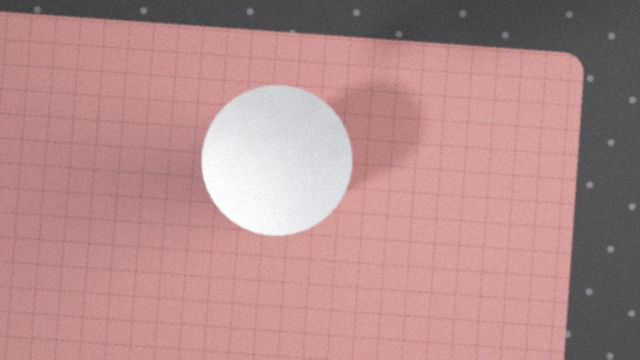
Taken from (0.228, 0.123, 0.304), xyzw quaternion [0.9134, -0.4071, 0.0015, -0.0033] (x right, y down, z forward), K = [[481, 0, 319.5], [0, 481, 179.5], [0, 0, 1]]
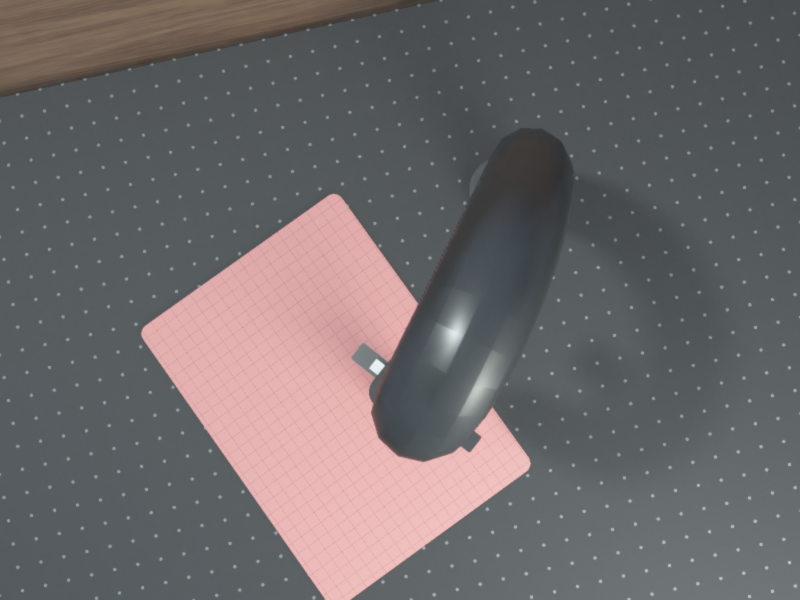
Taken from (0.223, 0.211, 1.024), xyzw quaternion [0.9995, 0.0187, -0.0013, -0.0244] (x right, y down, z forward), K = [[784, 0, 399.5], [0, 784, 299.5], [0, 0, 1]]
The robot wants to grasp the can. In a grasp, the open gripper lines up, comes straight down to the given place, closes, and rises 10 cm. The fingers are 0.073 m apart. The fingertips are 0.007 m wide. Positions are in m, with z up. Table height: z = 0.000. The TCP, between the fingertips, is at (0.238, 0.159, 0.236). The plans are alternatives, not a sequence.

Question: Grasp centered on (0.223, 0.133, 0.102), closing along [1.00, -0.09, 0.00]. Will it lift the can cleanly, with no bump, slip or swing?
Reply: Yes.

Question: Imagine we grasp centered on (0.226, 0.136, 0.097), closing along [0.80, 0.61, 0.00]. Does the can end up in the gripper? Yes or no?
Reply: Yes

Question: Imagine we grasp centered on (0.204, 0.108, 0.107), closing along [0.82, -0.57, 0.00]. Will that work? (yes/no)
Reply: no

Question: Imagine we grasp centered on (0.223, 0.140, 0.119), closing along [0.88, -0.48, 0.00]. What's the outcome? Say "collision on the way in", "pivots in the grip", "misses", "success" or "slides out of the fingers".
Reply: success

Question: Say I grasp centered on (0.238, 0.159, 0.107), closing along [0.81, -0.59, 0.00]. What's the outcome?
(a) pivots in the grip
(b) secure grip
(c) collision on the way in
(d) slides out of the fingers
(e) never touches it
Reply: d

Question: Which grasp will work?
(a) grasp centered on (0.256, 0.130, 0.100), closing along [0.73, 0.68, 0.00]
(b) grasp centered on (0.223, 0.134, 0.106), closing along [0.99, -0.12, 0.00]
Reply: (b)

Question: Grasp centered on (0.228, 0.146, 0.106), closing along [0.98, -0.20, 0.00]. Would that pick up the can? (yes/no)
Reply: yes

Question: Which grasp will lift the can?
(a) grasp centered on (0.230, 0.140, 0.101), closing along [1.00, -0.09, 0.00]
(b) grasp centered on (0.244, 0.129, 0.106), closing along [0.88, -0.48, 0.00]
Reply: (a)
